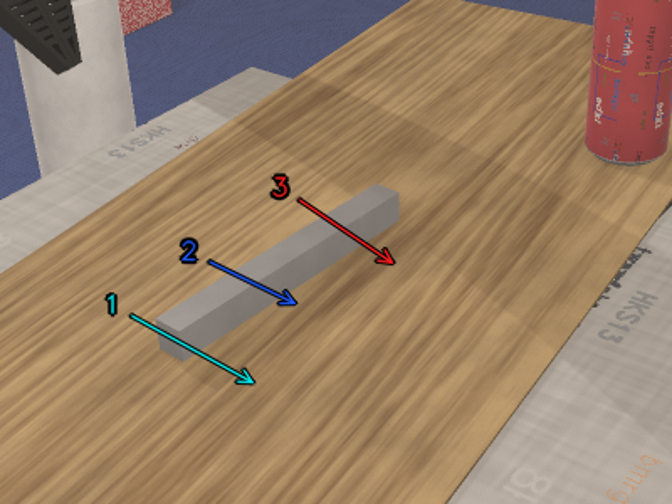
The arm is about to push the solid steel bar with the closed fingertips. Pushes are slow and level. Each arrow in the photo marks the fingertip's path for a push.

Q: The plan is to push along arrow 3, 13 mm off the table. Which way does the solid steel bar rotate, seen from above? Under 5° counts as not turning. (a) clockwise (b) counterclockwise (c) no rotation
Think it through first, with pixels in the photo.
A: The push goes from [299, 200] to [392, 262].
In the photo, it goes mostly right.
The center of mass is at [287, 265]. Projected to the push's height, it's at [287, 259].
The push's line passes above the center of mass.
Pushing right, above the center of mass, turns it clockwise.
Answer: a
